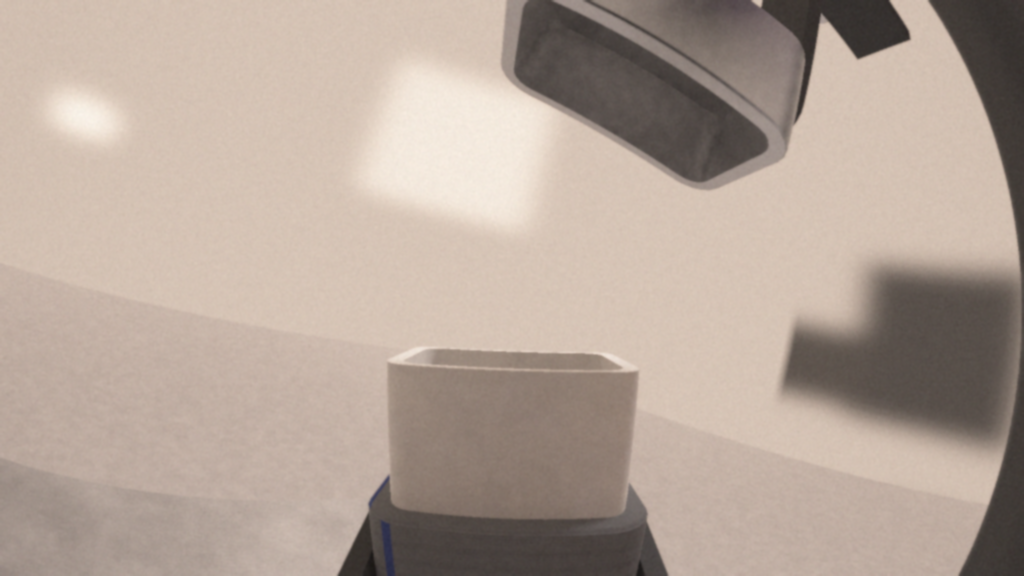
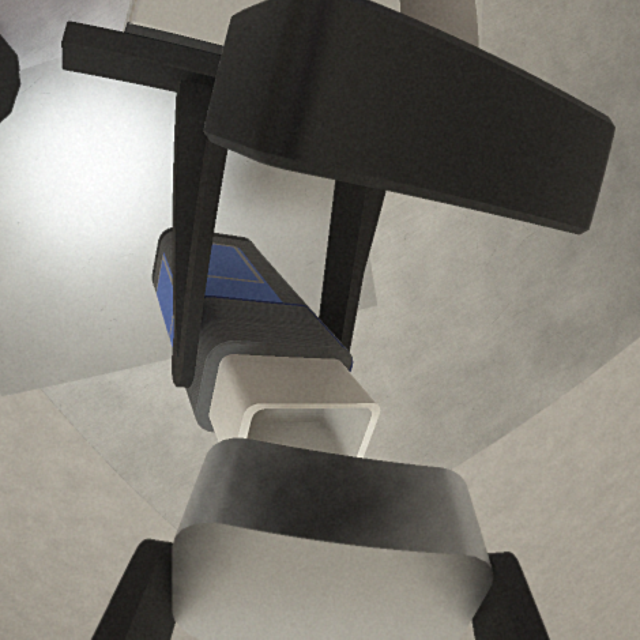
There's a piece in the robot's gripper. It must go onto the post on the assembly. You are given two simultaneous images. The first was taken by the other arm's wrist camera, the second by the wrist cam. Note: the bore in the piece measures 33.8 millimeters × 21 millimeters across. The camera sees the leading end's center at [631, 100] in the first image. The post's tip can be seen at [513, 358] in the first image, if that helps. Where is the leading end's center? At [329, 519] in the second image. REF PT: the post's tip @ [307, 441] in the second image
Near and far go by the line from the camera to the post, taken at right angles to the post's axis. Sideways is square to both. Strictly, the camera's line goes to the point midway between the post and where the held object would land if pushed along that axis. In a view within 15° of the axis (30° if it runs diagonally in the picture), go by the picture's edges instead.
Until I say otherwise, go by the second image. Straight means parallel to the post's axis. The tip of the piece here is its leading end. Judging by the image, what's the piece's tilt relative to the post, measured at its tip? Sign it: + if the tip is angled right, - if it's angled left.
20.9°
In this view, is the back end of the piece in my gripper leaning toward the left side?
Yes
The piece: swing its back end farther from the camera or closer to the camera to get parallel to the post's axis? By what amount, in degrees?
farther, 16.1 degrees
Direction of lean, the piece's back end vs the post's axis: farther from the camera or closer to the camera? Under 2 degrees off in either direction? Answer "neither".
closer
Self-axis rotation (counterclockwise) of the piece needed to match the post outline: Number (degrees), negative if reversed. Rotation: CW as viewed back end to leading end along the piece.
-5.1
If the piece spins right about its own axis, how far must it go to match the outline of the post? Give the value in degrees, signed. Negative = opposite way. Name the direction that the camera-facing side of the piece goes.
5.1
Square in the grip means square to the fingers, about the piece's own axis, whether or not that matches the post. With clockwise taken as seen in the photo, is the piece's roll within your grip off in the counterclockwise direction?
No
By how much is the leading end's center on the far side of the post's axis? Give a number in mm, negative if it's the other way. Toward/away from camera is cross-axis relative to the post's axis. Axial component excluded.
-18
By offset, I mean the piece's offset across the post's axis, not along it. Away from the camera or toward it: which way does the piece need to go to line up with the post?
away
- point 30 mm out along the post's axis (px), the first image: [520, 158]
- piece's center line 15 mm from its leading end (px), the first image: [665, 33]
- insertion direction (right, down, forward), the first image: [-0.03, 1.00, -0.04]
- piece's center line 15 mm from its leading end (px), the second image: [326, 595]
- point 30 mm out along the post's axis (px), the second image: [370, 537]
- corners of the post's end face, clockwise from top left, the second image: [246, 403], [383, 402], [358, 470], [228, 478]
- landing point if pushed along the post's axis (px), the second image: [258, 395]
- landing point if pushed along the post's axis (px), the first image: [633, 374]
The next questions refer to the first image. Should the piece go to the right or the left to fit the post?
It should go to the left.
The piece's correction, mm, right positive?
-16 mm
